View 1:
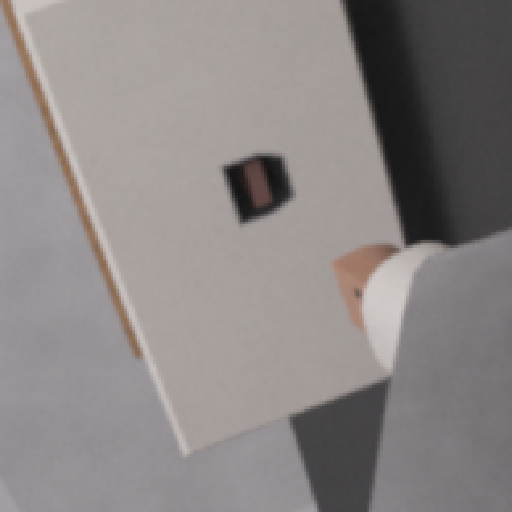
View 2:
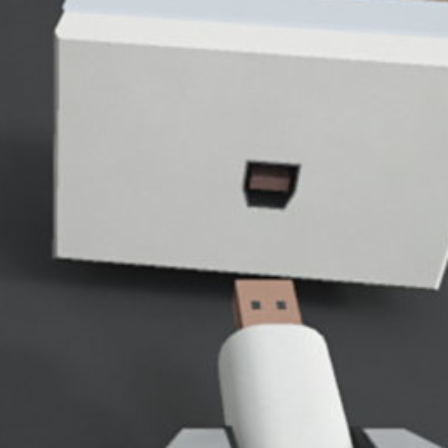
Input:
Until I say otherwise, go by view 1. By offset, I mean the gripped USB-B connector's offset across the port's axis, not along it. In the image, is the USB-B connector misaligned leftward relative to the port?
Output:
No

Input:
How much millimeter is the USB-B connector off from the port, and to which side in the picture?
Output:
5.5 mm to the right

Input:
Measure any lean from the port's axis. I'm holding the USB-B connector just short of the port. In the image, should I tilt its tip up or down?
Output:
Up

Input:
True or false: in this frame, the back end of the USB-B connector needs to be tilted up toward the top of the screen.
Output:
False

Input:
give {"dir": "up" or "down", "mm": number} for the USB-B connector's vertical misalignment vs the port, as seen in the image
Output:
{"dir": "down", "mm": 1.0}

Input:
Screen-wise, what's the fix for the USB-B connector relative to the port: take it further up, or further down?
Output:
Take it further up on the screen.

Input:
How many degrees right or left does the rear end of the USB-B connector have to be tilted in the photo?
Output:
7° left.

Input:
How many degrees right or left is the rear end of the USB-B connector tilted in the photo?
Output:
7° right.
